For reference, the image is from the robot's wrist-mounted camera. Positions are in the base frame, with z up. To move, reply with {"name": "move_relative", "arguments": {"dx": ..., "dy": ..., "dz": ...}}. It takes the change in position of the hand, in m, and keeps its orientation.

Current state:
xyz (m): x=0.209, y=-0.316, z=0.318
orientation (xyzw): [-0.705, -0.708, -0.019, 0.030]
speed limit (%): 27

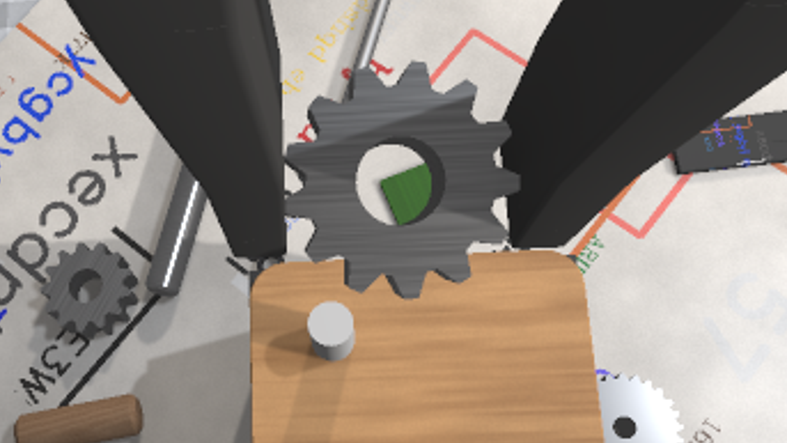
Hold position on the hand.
{"name": "move_relative", "arguments": {"dx": 0.000, "dy": 0.000, "dz": 0.000}}
